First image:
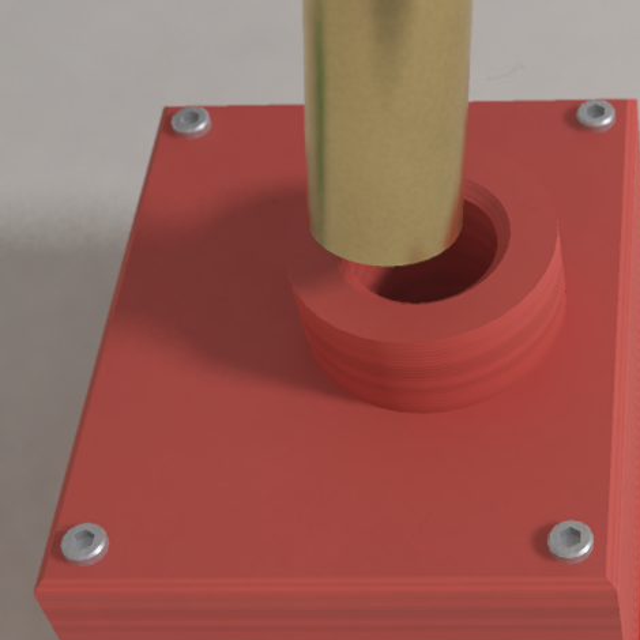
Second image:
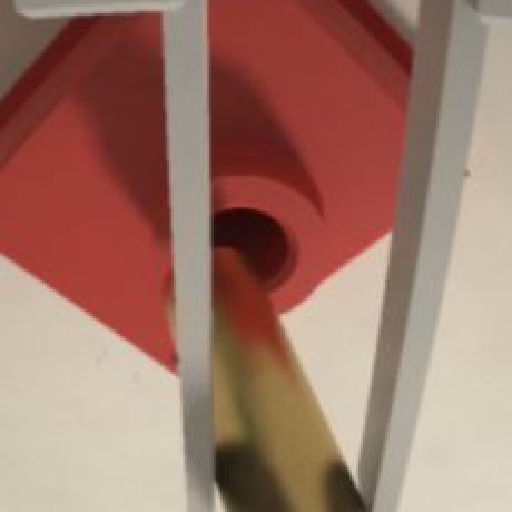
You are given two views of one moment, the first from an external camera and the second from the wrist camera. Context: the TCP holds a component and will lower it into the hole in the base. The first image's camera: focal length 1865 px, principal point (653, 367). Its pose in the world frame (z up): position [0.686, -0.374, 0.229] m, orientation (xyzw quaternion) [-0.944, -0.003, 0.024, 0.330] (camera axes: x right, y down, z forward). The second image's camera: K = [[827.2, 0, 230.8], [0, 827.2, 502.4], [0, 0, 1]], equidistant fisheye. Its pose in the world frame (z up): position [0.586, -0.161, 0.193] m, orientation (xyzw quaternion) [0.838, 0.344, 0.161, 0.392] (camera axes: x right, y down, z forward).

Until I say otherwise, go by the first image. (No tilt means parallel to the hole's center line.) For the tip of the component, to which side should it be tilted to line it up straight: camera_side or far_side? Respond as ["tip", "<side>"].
["tip", "far_side"]
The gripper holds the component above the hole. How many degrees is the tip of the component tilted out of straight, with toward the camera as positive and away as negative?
+8°
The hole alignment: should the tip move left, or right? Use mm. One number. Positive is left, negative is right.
-3.7
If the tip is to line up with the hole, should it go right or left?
right
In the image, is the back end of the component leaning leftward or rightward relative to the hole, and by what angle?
Rightward, 11°
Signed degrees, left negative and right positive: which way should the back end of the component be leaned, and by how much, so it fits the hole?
-11°
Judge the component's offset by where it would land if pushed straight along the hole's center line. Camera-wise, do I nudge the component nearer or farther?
farther
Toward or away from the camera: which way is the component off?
Toward the camera
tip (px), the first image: (385, 217)
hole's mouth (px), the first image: (421, 237)
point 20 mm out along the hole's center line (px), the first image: (396, 118)
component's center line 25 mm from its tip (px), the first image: (387, 32)
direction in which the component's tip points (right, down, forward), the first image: [-0.11, 0.74, 0.66]
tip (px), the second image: (210, 289)
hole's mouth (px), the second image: (240, 253)
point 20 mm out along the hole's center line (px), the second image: (241, 317)
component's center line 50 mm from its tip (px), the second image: (287, 492)
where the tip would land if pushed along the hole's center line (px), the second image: (211, 262)
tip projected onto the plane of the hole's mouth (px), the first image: (396, 269)
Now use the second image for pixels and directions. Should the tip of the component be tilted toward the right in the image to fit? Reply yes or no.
yes
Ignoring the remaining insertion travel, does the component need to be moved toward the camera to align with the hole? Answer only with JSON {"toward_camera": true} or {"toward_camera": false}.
{"toward_camera": true}
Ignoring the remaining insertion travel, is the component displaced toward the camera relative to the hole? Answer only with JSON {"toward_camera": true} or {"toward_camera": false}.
{"toward_camera": false}
